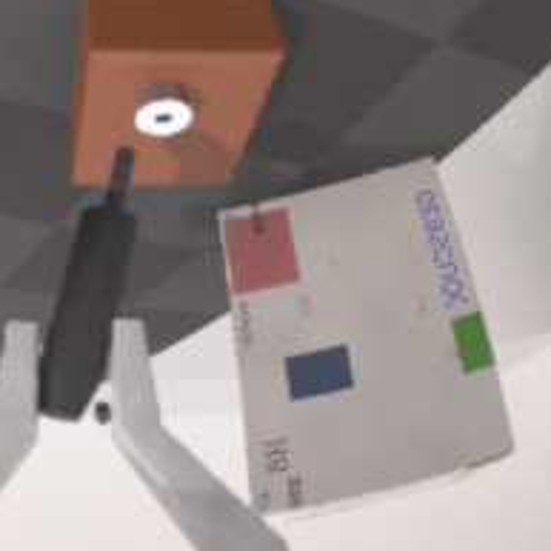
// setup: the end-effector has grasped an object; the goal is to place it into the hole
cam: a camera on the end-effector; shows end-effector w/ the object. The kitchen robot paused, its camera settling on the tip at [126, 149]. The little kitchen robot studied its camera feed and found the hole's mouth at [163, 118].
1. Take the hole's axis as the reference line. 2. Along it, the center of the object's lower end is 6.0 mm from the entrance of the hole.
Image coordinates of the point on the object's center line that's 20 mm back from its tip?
[102, 252]
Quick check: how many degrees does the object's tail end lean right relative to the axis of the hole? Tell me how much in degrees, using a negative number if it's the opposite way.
-14
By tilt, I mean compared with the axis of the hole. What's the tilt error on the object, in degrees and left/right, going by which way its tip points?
14° right
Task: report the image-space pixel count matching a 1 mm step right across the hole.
5.6
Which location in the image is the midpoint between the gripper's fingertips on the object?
[75, 335]
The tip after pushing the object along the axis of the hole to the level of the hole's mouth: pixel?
[124, 121]
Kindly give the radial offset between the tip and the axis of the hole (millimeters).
7
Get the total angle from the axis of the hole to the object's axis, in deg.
14
